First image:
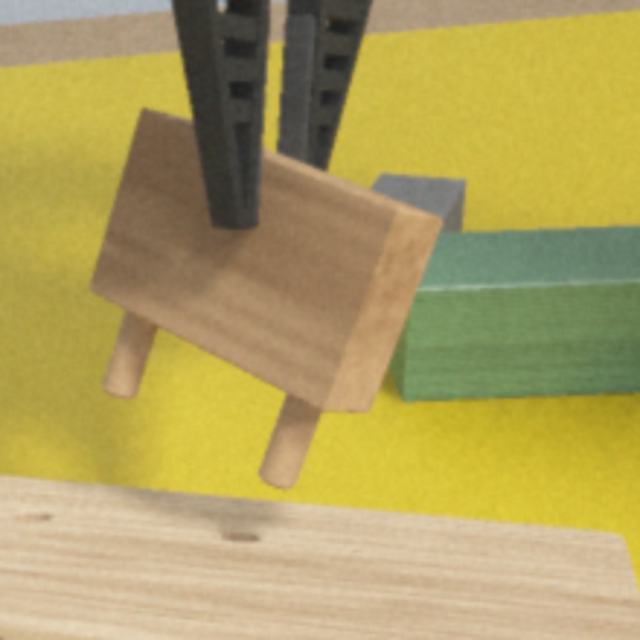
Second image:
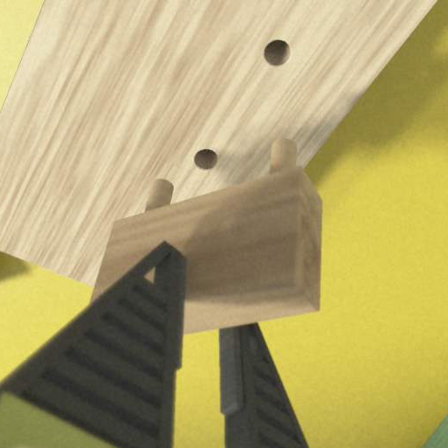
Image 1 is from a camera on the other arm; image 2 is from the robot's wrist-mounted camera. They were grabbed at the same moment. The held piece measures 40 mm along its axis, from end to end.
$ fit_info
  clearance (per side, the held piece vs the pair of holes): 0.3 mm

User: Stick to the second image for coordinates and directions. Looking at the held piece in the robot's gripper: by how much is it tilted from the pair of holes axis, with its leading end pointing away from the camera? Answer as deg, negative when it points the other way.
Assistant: -13
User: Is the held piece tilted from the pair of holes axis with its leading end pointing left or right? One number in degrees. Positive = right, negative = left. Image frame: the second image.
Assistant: 9
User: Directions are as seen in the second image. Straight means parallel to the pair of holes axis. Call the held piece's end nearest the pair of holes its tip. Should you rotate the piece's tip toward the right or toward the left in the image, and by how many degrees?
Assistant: Toward the left, 9°
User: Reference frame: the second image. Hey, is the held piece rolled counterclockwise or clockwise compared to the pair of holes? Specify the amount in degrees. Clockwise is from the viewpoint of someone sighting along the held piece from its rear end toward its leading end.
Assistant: 30° clockwise
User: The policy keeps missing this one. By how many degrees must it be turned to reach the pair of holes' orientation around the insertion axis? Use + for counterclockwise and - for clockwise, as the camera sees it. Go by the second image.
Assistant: 30°
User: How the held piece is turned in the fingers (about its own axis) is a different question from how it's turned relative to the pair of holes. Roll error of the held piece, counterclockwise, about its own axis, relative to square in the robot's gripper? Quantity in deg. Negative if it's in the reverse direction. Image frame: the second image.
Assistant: -15
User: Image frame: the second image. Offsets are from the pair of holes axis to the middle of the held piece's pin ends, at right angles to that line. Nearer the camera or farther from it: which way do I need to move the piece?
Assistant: Nearer the camera.
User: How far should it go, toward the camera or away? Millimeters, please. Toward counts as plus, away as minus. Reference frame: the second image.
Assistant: +7 mm
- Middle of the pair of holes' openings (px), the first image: [134, 526]
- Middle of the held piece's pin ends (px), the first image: [193, 436]
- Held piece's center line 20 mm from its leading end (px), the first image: [237, 303]
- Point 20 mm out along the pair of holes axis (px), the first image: [139, 393]
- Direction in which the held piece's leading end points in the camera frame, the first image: [-0.30, 0.87, 0.39]
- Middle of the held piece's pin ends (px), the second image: [220, 166]
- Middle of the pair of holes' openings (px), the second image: [239, 109]
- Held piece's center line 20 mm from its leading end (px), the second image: [208, 234]
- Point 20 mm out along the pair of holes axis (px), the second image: [243, 152]
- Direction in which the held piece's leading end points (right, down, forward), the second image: [0.12, -0.79, 0.60]
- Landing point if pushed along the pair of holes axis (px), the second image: [219, 135]
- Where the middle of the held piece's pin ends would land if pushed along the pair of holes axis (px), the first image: [188, 532]
